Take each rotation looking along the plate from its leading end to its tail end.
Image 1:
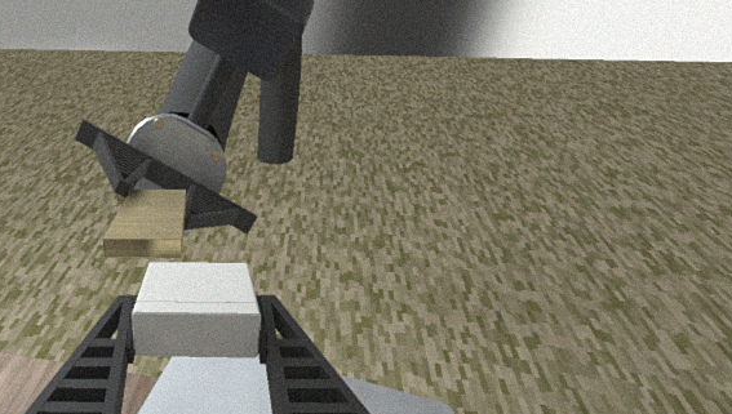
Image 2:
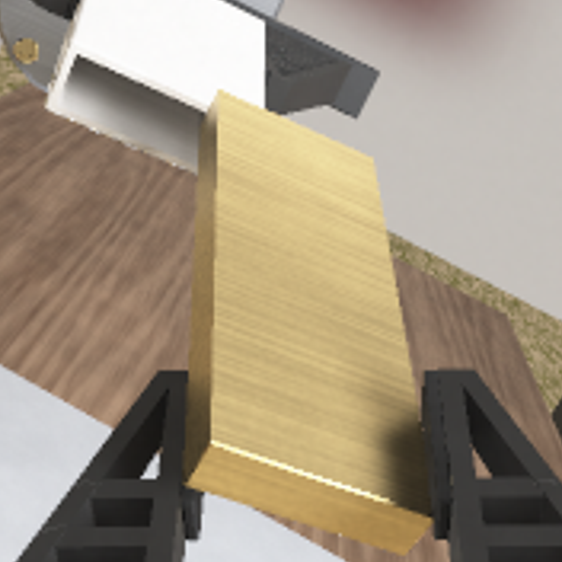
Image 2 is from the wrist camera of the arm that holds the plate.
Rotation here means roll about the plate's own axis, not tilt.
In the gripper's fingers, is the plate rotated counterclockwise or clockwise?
Counterclockwise
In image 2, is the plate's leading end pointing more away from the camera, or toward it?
Away
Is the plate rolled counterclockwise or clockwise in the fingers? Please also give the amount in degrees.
Counterclockwise, 28 deg
